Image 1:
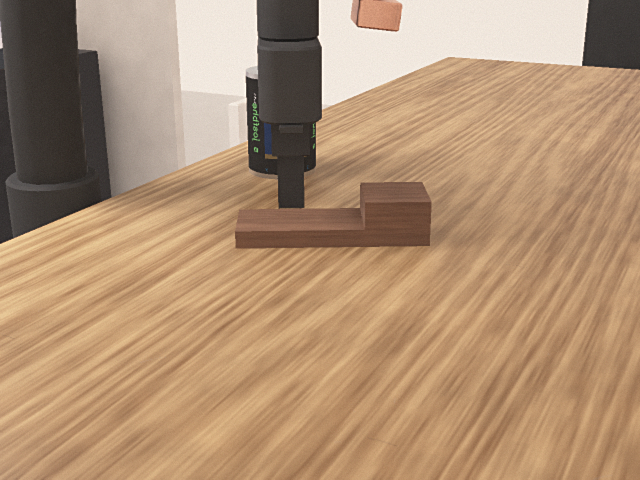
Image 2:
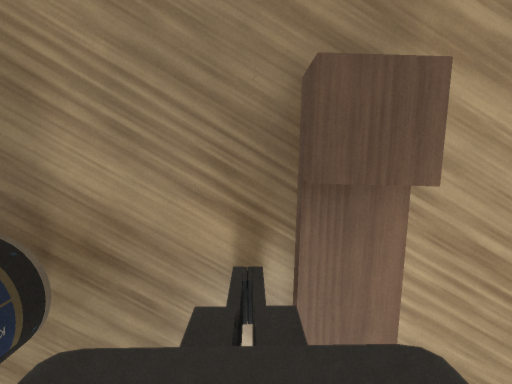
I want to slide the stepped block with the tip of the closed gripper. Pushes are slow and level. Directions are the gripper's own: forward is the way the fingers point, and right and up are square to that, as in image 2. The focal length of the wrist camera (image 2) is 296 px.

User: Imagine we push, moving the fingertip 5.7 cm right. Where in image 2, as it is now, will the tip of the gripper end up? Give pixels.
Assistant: (347, 285)

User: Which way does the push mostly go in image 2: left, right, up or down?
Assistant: right

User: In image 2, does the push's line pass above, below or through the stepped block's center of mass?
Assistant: Below it

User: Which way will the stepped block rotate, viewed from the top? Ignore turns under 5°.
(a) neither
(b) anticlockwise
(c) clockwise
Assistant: b

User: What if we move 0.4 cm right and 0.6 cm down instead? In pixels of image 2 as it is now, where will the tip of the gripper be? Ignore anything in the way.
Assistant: (255, 296)
